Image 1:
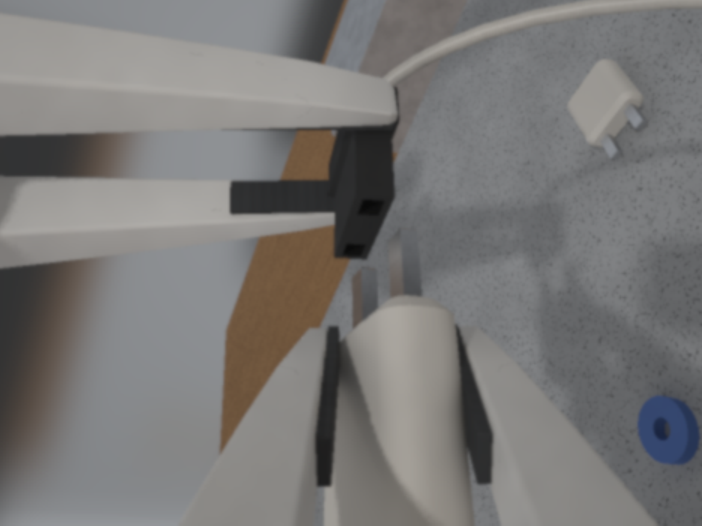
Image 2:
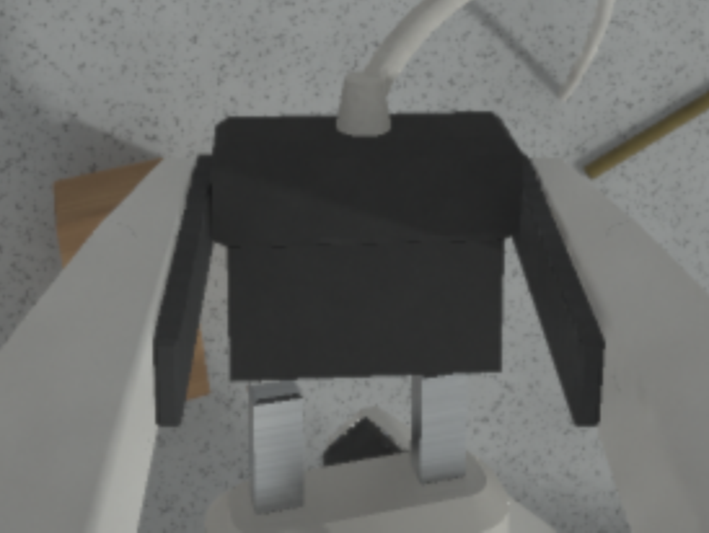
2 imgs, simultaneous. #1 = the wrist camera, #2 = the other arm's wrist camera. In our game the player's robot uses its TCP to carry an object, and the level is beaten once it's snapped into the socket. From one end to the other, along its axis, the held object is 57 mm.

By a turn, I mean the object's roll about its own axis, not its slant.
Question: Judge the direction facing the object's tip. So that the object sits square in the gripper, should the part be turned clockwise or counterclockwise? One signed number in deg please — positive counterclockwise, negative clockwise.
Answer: -22

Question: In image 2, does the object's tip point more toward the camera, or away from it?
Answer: toward
